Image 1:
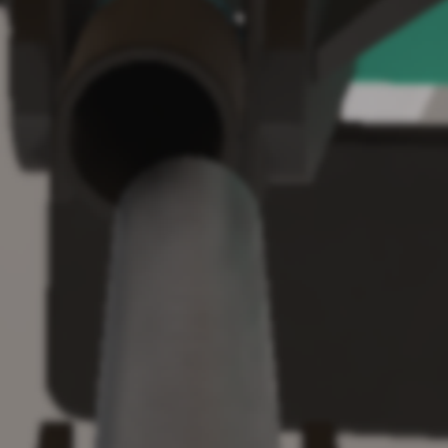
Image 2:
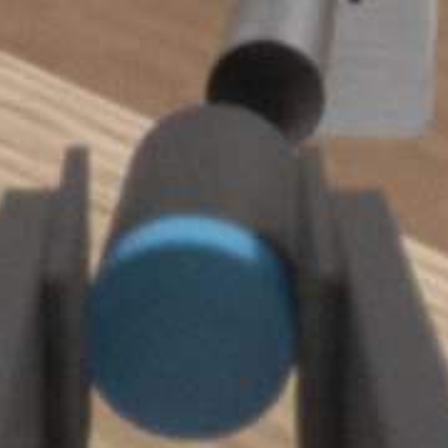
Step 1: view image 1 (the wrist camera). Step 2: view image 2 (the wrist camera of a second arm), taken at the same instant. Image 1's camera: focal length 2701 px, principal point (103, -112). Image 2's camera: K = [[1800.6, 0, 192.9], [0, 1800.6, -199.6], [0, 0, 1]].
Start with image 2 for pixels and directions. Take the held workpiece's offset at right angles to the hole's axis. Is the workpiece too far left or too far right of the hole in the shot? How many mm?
Right, 3.1 mm
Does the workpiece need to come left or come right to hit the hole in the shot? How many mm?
Left, 3.1 mm
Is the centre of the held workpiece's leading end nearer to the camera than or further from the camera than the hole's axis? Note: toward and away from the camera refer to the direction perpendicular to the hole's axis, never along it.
Nearer
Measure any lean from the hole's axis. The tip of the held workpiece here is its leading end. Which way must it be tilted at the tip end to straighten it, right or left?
right
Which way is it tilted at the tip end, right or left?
left
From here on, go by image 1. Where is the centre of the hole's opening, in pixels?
(145, 136)
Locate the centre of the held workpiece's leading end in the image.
(187, 228)
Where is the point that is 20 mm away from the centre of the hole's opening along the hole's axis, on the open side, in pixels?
(130, 208)
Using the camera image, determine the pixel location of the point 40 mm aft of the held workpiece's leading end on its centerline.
(187, 424)
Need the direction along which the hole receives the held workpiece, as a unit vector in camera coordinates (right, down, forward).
[0.07, -0.16, 0.98]
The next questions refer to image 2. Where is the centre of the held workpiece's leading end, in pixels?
(264, 97)
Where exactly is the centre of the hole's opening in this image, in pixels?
(214, 187)
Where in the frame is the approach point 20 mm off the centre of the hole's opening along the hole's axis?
(228, 106)
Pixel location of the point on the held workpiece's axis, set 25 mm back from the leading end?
(283, 16)
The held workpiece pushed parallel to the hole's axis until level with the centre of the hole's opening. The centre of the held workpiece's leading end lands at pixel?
(259, 143)
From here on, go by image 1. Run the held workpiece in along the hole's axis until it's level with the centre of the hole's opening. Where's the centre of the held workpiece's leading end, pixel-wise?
(193, 186)
